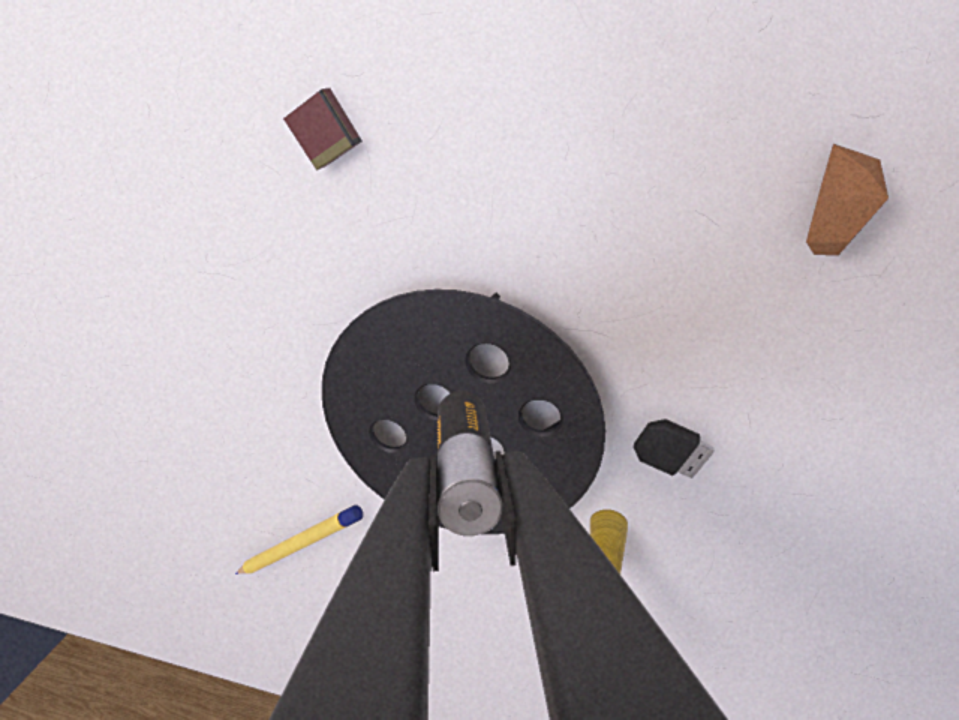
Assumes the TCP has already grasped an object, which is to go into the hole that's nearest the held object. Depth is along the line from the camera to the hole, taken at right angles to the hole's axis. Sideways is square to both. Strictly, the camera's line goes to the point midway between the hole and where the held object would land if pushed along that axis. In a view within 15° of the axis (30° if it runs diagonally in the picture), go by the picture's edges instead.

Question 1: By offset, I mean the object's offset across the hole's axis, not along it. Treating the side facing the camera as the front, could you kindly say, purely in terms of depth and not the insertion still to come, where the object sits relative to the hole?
In front of it
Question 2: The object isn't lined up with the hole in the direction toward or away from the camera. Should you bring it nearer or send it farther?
Farther
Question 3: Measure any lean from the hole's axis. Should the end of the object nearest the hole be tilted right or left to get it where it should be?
right
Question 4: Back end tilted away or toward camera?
toward
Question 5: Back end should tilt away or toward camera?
away
